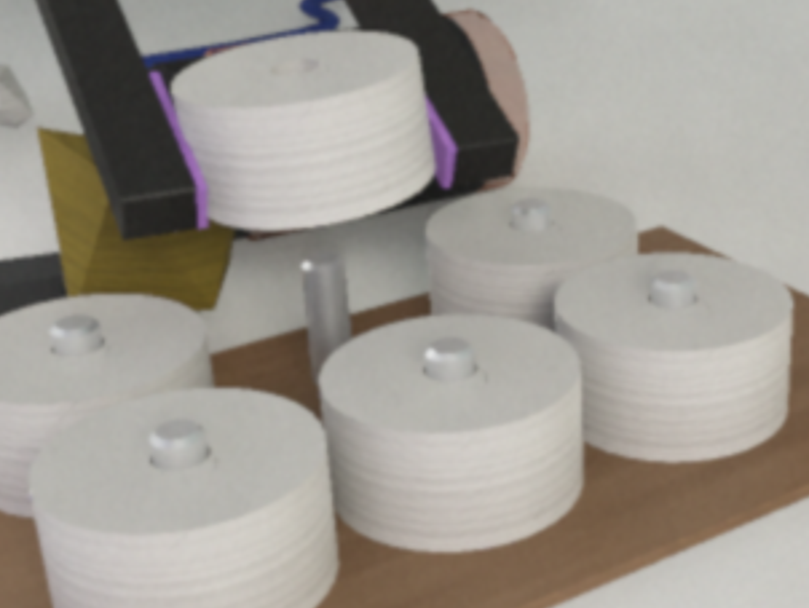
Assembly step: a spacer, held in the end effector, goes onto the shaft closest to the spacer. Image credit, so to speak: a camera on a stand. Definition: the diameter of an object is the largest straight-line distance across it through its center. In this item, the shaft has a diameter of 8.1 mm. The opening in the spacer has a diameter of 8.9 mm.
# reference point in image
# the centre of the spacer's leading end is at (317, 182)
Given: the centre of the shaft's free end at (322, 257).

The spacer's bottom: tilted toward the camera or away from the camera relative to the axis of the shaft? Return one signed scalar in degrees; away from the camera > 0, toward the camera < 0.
1
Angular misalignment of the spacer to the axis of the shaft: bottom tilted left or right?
Right
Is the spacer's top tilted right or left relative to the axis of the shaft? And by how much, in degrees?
5° left
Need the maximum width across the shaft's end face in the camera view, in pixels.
34
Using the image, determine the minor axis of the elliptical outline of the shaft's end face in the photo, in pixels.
13
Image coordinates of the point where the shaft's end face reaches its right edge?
(338, 256)
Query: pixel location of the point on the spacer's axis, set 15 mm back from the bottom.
(302, 103)
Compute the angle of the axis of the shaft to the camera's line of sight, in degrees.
68
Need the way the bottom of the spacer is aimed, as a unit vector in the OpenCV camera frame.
[0.09, 0.89, 0.45]
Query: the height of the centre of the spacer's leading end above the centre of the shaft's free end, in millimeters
15.2
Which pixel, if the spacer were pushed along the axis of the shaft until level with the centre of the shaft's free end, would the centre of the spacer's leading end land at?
(325, 260)
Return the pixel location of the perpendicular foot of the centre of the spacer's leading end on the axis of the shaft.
(314, 180)
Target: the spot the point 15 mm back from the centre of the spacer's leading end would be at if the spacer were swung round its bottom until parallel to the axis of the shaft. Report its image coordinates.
(309, 102)
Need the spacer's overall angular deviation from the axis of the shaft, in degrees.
5
